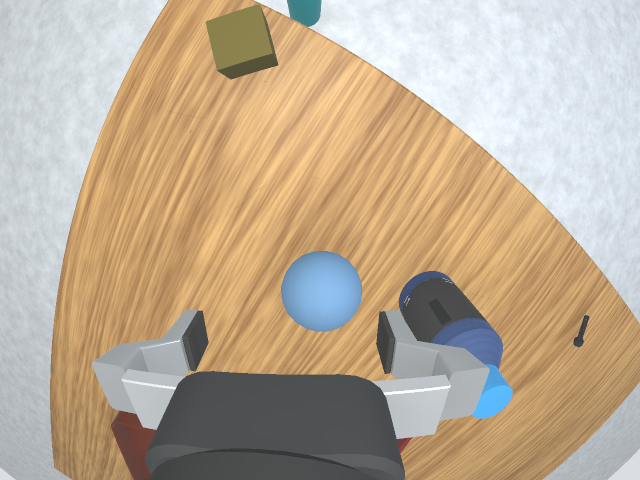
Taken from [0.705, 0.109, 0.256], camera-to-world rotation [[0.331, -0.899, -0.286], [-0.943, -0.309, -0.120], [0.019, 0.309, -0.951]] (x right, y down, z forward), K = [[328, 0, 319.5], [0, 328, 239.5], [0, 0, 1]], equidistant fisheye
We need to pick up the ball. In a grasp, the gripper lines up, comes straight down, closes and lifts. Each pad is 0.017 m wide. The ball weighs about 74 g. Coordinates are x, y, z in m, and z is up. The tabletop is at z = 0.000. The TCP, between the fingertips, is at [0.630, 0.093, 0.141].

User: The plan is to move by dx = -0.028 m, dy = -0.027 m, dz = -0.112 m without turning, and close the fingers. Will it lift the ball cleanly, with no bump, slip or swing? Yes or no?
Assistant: Yes

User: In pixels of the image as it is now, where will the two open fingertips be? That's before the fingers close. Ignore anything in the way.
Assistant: [275, 286] and [369, 286]

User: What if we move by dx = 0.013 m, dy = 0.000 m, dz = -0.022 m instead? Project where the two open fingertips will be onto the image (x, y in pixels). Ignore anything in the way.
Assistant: [223, 280] and [380, 279]

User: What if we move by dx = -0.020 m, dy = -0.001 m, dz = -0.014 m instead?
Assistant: [209, 343] and [358, 345]

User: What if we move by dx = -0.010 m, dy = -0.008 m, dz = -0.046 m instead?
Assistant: [238, 301] and [368, 301]

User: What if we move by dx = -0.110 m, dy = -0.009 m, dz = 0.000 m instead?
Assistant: [197, 460] and [313, 468]

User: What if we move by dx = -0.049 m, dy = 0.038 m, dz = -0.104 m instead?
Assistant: [188, 288] and [279, 289]

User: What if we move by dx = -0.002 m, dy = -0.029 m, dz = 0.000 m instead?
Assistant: [269, 350] and [432, 345]

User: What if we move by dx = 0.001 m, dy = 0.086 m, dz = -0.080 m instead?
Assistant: [127, 217] and [226, 214]
